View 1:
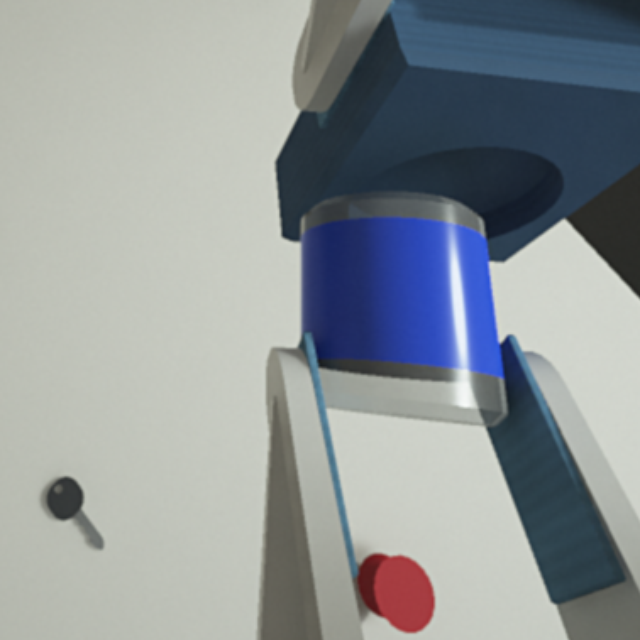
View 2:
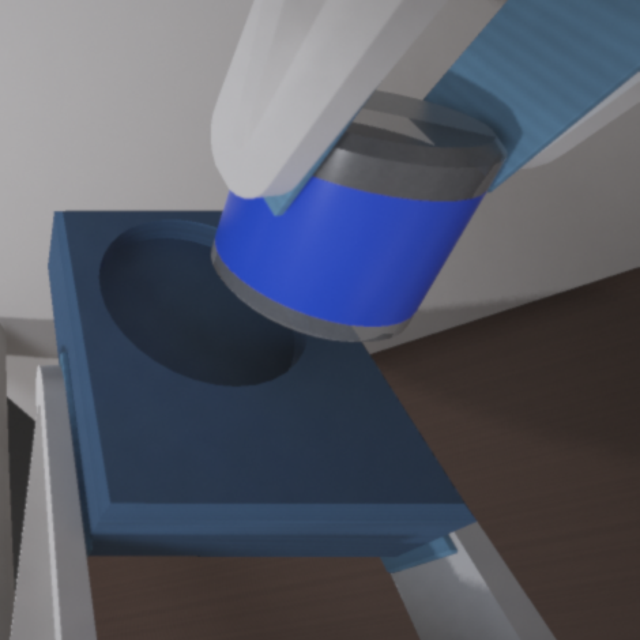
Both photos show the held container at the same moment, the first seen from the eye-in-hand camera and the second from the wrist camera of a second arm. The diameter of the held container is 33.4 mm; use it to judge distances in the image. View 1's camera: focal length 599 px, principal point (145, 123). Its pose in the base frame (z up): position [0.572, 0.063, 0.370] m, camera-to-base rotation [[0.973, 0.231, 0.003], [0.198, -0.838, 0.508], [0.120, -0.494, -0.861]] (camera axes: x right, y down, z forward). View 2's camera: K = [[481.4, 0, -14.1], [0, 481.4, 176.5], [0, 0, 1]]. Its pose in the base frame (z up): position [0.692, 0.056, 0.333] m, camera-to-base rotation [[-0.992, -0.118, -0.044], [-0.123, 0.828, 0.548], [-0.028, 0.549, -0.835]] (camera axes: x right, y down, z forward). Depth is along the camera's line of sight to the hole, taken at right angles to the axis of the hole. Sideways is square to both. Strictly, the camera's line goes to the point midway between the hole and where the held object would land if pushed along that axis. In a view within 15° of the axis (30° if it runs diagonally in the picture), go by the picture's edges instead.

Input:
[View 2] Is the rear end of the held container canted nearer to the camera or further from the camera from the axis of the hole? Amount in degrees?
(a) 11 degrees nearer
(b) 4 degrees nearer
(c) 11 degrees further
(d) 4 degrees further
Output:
c
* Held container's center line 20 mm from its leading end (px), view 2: (336, 196)
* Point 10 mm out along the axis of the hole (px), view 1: (463, 246)
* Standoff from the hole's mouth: 7 mm
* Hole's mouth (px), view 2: (198, 290)
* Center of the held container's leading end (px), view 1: (387, 216)
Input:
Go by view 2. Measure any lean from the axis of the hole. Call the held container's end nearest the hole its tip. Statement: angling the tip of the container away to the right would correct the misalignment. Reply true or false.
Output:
false
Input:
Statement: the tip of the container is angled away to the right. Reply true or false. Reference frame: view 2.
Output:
true
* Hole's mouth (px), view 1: (450, 203)
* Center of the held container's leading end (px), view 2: (299, 284)
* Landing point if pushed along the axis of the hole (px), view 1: (380, 186)
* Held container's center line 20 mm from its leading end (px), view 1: (393, 319)
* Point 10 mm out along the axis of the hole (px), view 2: (212, 260)
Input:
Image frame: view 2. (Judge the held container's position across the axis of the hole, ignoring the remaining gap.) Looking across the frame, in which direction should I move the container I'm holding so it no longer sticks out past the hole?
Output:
To the left.
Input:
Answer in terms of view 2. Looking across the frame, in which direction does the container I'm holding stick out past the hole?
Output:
To the right.
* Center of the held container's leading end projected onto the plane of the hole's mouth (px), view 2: (285, 304)
